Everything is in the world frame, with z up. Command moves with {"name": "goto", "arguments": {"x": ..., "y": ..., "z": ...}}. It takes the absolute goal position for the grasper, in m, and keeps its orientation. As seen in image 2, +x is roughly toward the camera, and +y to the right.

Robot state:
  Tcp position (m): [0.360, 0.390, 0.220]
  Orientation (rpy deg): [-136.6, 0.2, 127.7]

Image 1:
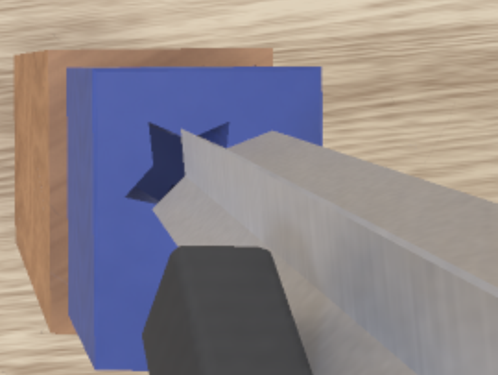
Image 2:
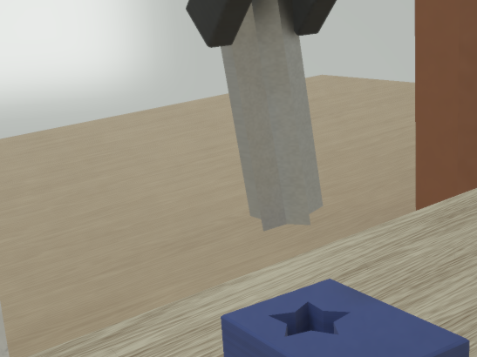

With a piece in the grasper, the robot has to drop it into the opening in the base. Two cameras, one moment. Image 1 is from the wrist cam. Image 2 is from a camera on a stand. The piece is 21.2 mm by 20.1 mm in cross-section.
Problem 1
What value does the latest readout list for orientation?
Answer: [-136.6, 0.2, 127.7]
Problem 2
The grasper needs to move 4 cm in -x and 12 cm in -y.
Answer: {"name": "goto", "arguments": {"x": 0.320, "y": 0.270, "z": 0.220}}
